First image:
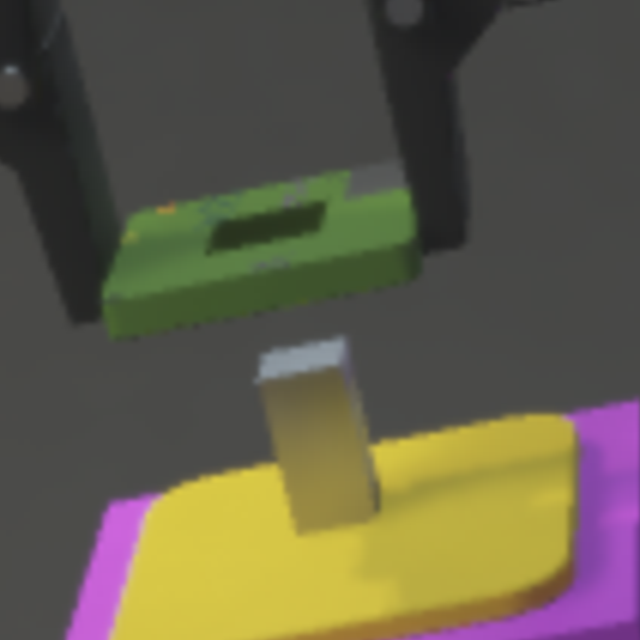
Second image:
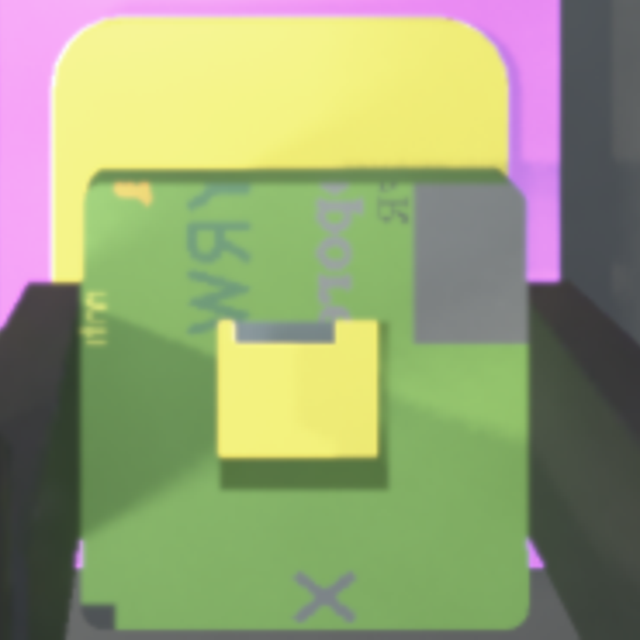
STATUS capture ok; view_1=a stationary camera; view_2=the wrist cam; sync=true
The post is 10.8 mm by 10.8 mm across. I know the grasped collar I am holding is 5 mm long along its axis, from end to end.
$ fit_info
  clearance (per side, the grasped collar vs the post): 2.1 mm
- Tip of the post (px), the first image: (302, 358)
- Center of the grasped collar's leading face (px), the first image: (276, 265)
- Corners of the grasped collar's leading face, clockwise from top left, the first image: (141, 251), (435, 192), (420, 281), (108, 343)
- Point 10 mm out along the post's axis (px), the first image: (284, 285)
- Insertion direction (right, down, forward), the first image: [0.21, 0.92, 0.33]
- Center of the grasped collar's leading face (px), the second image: (297, 375)
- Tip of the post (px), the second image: (285, 293)
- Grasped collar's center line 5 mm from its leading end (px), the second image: (304, 405)
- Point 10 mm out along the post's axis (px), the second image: (295, 340)
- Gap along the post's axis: 13.2 mm
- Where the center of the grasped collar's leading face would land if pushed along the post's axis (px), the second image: (283, 310)
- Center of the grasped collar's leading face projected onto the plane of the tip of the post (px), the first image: (299, 363)
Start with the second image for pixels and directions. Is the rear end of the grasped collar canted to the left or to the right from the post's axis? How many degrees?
0°
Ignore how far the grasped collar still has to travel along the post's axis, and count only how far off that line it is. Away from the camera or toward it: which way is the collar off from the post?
away
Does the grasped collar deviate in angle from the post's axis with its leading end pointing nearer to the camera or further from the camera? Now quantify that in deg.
0°
